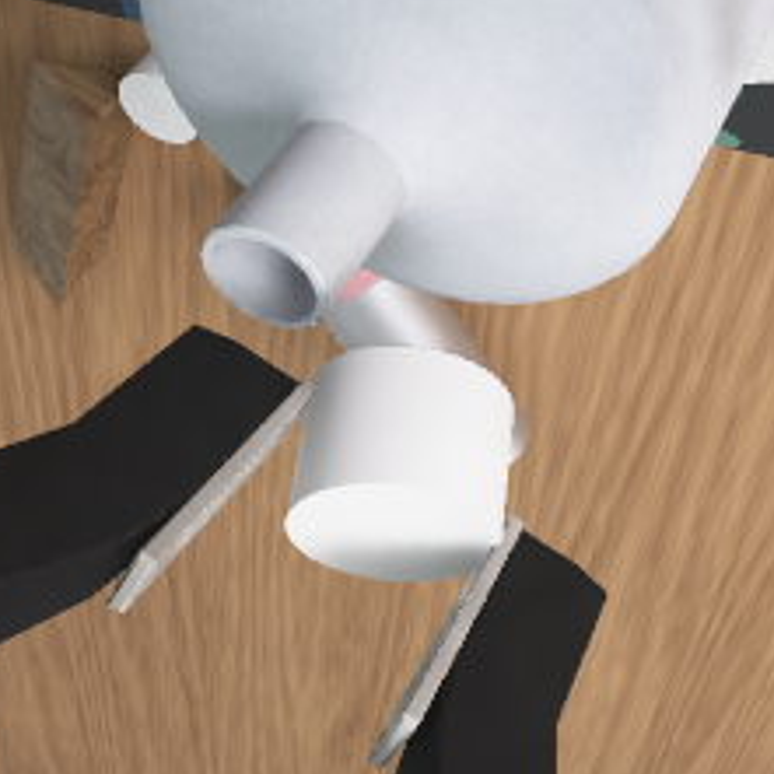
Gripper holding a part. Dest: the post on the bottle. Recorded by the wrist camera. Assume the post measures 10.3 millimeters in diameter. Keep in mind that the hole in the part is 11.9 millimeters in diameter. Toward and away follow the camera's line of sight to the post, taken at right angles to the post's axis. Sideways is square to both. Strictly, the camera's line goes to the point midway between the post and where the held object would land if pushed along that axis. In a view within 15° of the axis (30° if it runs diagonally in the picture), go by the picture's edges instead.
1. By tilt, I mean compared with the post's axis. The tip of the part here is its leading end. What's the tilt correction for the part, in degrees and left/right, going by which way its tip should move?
19° right
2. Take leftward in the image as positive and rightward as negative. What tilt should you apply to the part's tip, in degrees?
-19°
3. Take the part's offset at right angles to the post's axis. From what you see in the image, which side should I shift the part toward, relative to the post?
The left
